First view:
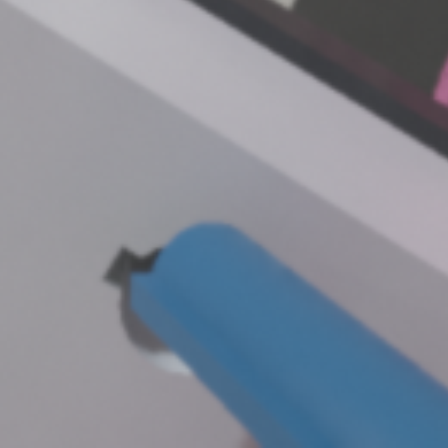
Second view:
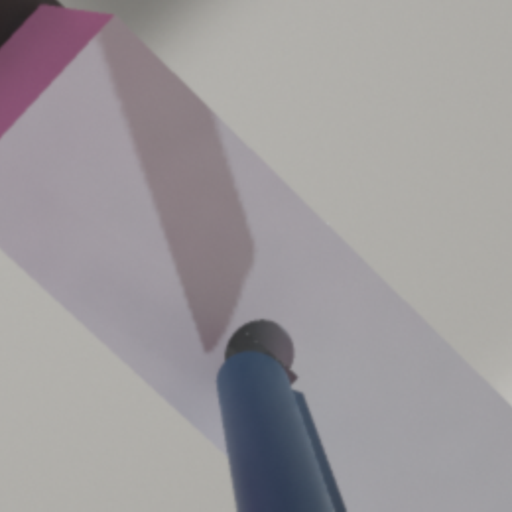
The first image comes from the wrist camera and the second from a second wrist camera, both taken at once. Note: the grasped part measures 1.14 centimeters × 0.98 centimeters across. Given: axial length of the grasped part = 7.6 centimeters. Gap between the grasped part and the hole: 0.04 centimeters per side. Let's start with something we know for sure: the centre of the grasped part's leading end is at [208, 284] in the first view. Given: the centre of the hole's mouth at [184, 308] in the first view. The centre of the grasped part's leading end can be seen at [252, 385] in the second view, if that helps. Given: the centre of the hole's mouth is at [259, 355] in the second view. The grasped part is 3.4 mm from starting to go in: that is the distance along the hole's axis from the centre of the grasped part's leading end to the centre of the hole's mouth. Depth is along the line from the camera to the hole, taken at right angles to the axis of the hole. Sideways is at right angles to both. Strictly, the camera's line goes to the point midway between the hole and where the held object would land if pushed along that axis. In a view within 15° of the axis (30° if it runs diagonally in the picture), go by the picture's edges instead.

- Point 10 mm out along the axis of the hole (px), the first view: [183, 362]
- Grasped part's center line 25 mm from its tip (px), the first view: [346, 407]
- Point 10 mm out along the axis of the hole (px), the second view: [295, 385]
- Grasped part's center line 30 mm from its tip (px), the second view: [281, 500]
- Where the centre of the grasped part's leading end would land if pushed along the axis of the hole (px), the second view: [241, 375]
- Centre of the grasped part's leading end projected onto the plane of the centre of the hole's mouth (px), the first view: [208, 268]
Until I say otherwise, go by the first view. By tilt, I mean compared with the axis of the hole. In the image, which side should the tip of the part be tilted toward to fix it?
Right
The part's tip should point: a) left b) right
b
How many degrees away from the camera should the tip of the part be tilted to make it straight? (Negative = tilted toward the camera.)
-4°
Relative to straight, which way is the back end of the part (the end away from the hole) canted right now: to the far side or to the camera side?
Camera side
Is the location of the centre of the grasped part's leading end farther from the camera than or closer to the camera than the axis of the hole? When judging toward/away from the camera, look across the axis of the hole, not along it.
Closer
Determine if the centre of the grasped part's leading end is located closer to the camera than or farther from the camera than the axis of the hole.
Closer
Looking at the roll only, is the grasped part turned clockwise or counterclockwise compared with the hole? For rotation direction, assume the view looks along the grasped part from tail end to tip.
Counterclockwise
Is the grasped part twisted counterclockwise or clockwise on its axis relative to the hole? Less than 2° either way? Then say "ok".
Counterclockwise
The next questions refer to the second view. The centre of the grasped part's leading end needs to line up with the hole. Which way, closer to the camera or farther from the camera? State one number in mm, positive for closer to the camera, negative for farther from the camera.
-0.1
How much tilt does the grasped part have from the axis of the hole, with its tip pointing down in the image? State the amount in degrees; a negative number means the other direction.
-13
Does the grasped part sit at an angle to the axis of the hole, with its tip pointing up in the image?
Yes
